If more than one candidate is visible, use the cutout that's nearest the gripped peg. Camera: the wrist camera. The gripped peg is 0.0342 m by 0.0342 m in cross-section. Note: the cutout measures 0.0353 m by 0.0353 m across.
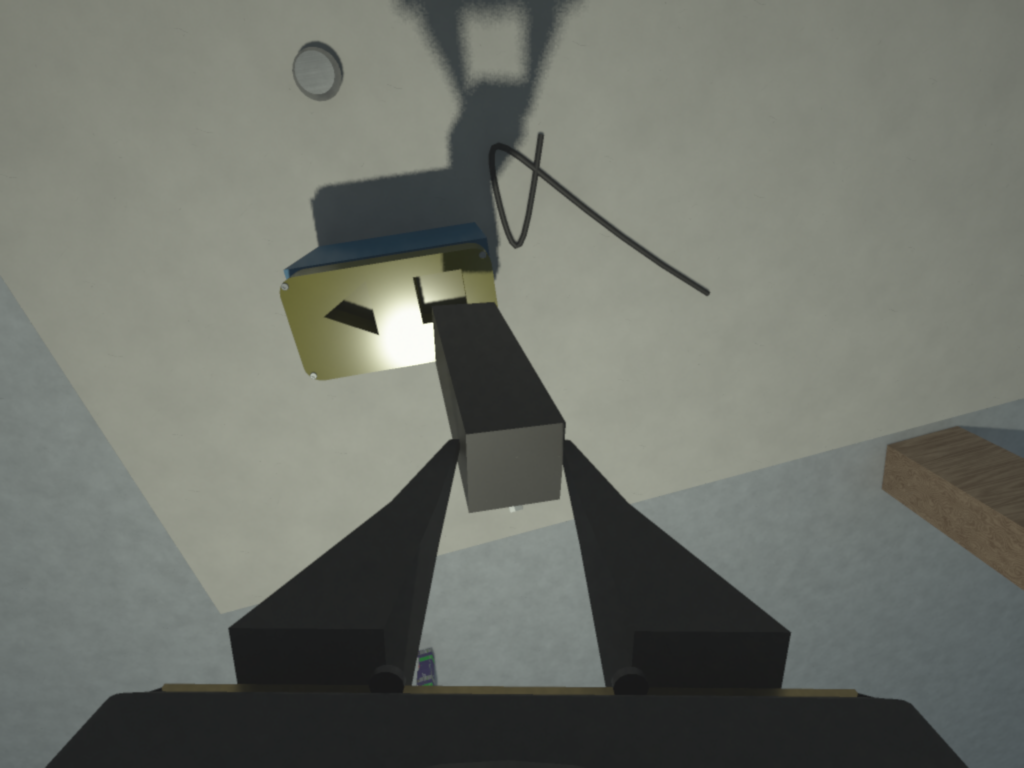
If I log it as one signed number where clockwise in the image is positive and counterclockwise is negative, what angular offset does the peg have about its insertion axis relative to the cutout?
7°
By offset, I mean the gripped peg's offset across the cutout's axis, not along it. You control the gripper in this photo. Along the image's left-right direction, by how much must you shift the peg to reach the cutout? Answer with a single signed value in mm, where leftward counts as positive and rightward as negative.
+11.2 mm
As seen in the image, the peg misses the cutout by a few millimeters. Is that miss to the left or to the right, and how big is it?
To the right, 11.2 mm
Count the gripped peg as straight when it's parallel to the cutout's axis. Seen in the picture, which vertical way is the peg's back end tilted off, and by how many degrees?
Down, 6°
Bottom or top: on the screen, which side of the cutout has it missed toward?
top
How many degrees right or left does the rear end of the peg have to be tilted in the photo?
5° left.
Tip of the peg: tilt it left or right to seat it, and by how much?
Right by 5°
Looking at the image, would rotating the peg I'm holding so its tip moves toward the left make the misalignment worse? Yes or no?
Yes
